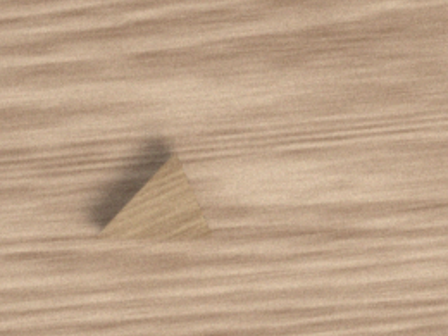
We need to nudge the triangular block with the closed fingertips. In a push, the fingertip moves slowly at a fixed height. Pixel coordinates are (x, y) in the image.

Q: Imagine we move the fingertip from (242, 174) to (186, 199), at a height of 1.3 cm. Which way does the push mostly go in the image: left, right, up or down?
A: left

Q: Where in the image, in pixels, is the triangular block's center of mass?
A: (162, 209)

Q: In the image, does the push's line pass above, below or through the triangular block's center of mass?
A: Through it

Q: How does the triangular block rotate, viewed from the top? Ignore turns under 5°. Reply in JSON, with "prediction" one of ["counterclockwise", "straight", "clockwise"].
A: {"prediction": "straight"}
